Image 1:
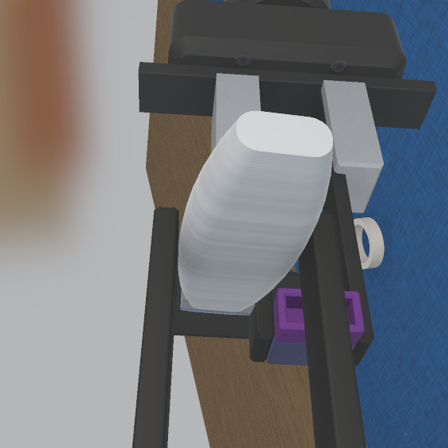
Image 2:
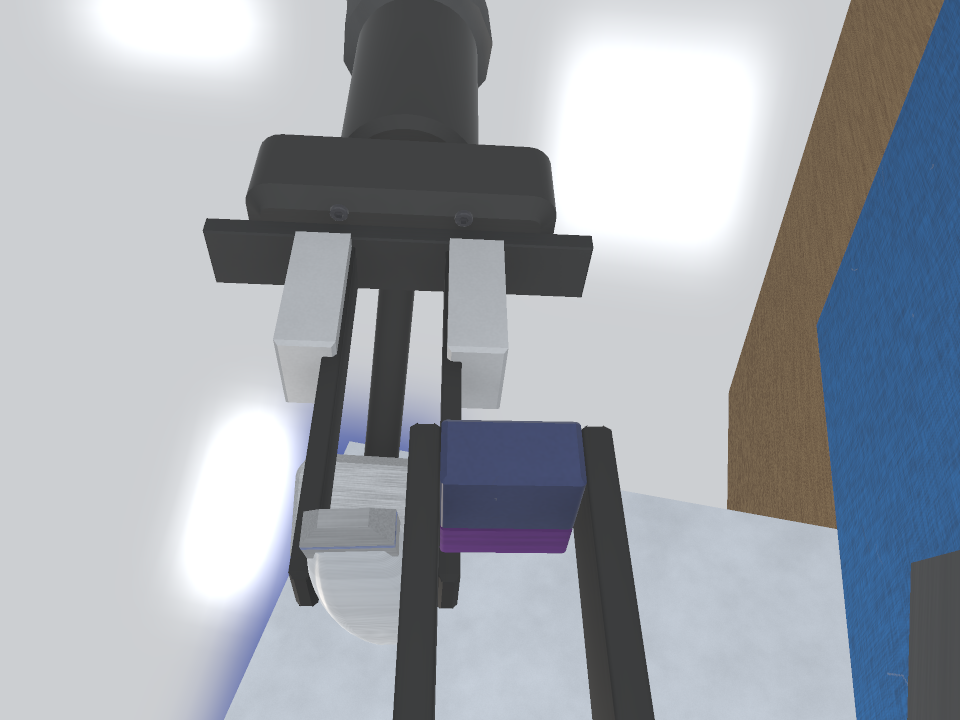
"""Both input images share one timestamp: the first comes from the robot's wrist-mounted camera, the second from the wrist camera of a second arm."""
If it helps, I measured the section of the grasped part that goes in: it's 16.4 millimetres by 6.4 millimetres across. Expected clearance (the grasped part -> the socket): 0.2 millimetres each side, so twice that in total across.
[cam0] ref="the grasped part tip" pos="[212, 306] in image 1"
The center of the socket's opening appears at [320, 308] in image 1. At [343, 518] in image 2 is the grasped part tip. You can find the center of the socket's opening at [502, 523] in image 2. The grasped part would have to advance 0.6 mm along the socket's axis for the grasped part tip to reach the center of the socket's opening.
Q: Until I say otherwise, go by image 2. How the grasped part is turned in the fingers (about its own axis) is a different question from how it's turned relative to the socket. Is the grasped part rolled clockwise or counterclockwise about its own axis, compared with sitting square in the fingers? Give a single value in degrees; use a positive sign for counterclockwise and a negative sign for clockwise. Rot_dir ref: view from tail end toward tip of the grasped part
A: 0
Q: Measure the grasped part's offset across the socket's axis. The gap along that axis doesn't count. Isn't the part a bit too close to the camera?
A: No
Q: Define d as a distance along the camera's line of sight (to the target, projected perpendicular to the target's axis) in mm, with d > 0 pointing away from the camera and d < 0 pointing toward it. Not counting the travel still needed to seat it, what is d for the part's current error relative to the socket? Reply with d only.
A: 3
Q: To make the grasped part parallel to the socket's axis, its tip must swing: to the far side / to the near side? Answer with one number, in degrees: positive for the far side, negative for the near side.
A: 4
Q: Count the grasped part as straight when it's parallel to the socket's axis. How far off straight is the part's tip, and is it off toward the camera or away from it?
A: 4°, toward the camera
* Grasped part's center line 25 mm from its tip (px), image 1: [230, 262]
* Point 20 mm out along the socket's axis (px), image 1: [339, 268]
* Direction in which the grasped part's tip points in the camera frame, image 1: [-0.16, 0.56, 0.81]
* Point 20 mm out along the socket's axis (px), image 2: [495, 570]
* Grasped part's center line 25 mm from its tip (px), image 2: [367, 566]
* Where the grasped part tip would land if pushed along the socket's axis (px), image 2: [342, 516]
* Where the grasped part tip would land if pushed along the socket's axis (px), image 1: [212, 307]
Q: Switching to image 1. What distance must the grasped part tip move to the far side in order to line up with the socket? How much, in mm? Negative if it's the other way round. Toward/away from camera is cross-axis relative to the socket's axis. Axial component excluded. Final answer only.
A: 9
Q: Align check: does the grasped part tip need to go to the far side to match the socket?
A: Yes
